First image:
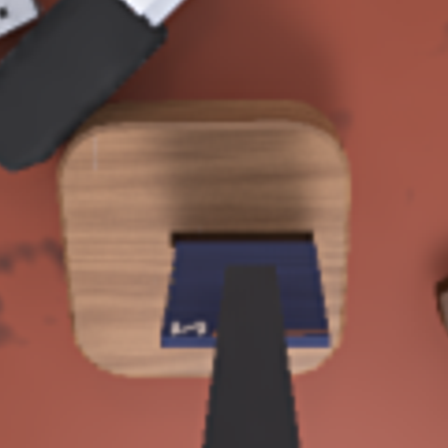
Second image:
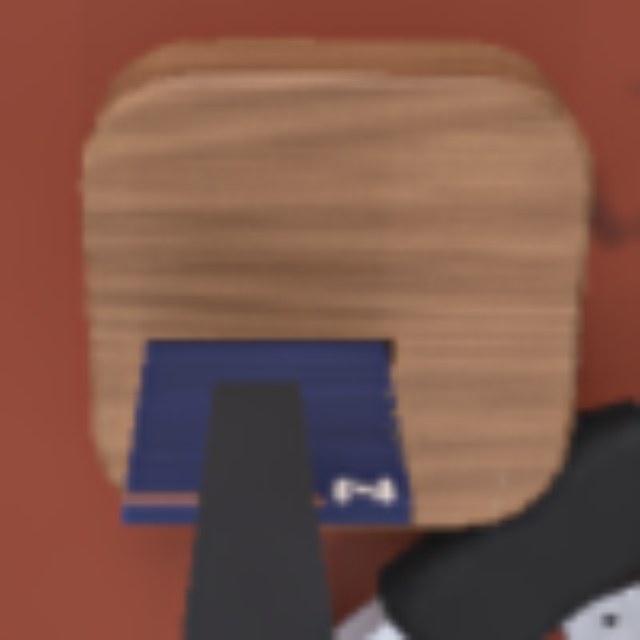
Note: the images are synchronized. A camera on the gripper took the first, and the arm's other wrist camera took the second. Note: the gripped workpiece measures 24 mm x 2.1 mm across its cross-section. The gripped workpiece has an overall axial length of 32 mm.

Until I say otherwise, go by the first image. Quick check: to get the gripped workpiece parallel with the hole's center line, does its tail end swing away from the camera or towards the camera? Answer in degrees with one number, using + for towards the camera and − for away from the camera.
0

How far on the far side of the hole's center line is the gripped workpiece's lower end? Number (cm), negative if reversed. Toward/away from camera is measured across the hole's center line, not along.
0.10
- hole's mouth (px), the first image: (241, 239)
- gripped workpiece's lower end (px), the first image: (245, 248)
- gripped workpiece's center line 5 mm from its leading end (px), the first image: (245, 260)
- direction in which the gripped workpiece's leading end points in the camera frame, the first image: [0.00, -0.44, 0.90]
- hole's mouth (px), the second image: (272, 354)
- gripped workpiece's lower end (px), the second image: (265, 351)
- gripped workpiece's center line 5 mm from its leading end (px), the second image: (265, 373)
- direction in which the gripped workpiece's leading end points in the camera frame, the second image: [0.00, -0.44, 0.90]
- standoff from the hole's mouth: 0.15 cm
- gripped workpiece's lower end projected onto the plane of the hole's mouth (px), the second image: (265, 345)
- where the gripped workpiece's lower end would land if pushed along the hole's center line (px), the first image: (245, 244)

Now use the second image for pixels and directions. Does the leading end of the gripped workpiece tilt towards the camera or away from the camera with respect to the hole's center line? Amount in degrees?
0 degrees
